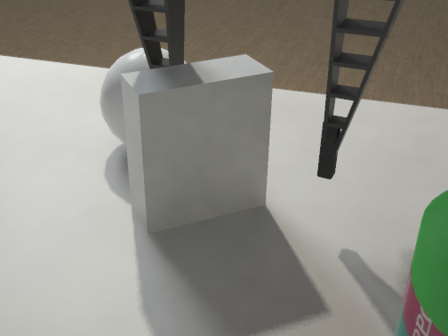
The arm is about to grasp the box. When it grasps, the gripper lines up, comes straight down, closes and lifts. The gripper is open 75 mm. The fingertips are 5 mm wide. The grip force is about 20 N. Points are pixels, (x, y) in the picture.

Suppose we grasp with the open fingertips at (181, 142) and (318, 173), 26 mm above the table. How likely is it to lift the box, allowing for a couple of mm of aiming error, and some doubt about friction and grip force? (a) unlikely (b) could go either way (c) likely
b
